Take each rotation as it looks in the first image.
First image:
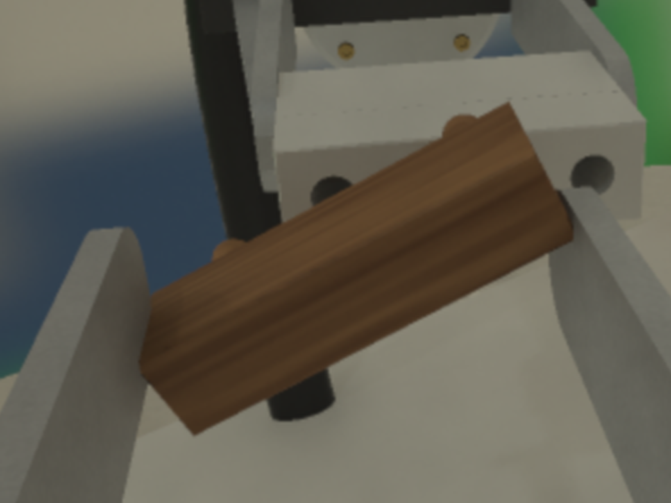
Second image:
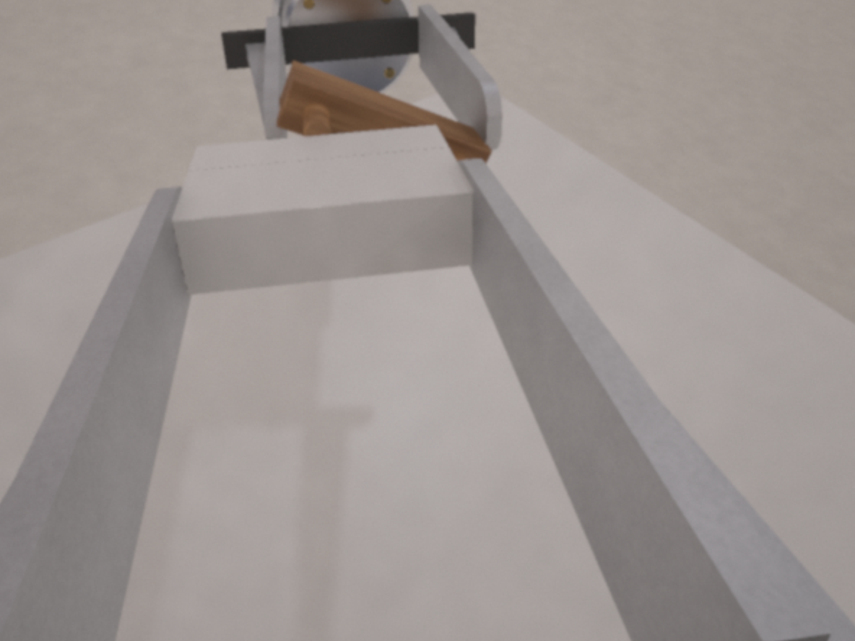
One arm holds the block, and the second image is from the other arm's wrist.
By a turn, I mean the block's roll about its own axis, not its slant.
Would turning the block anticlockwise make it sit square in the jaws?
no

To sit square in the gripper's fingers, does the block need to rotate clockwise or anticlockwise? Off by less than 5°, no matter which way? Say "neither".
clockwise

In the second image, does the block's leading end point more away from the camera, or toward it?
toward
